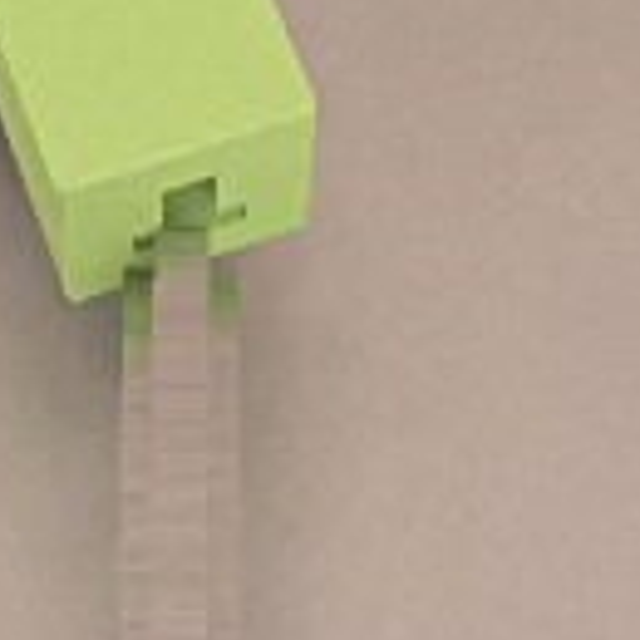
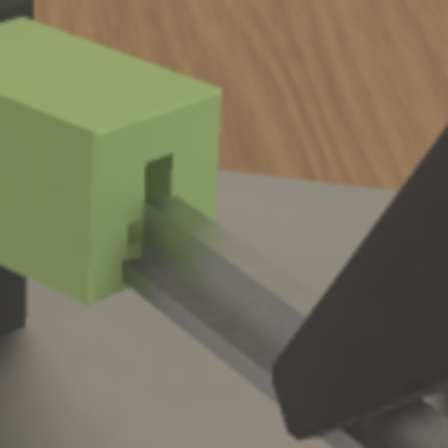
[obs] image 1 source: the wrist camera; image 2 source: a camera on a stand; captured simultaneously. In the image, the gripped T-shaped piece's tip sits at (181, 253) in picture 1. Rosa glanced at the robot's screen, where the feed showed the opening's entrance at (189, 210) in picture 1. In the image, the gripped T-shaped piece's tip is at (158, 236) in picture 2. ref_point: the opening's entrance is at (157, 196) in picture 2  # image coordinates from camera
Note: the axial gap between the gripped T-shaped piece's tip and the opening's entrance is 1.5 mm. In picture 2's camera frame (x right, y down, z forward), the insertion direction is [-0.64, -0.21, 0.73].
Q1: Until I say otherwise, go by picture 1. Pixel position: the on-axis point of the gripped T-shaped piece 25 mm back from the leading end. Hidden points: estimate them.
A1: (179, 561)
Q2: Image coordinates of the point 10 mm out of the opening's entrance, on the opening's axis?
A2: (236, 326)
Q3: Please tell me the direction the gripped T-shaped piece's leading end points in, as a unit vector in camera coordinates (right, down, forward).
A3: [0.00, -0.92, 0.39]
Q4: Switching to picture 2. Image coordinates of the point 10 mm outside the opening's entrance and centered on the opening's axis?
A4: (228, 226)
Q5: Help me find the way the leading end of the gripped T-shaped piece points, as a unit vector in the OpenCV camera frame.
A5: [-0.34, -0.21, 0.92]
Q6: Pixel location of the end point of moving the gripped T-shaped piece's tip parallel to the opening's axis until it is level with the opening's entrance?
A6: (148, 231)
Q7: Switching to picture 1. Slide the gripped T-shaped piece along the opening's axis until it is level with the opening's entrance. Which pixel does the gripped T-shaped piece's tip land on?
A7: (174, 236)
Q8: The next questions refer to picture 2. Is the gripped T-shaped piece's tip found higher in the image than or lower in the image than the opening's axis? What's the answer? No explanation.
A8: lower
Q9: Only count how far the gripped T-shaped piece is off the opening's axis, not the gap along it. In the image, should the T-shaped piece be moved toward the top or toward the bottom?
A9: Top
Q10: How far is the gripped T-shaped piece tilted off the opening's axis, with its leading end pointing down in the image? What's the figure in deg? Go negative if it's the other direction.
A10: -7
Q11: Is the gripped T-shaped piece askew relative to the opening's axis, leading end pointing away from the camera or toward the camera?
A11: away
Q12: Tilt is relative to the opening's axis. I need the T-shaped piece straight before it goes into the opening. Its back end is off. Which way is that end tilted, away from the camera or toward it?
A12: Toward the camera.
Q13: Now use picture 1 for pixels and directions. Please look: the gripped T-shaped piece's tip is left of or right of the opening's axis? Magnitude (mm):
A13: left, 2 mm
